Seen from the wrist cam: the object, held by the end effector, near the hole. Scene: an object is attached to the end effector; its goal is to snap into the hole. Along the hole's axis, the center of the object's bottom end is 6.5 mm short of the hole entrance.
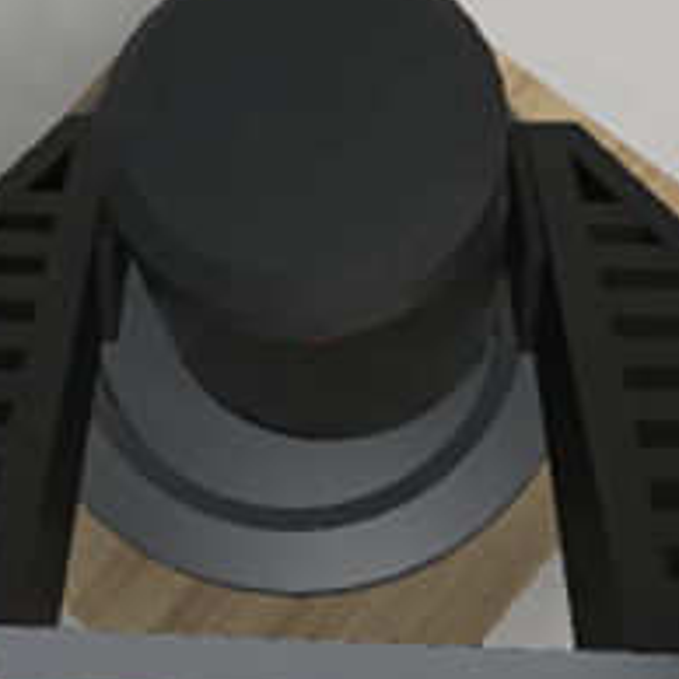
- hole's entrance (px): (290, 296)
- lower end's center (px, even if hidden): (331, 286)
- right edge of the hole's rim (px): (502, 291)
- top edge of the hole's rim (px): (285, 96)
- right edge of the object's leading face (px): (476, 279)
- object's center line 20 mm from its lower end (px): (308, 177)
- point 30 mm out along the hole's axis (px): (269, 217)
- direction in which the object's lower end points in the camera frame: [0.19, 0.39, 0.90]
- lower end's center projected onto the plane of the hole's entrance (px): (333, 300)
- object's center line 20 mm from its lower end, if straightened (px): (325, 233)
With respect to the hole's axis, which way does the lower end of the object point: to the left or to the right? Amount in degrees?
3° right
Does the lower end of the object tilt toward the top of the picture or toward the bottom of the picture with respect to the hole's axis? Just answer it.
down
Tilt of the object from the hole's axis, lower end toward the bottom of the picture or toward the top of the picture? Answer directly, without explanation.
down
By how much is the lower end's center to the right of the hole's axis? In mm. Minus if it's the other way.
3
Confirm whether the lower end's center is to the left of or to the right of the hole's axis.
right
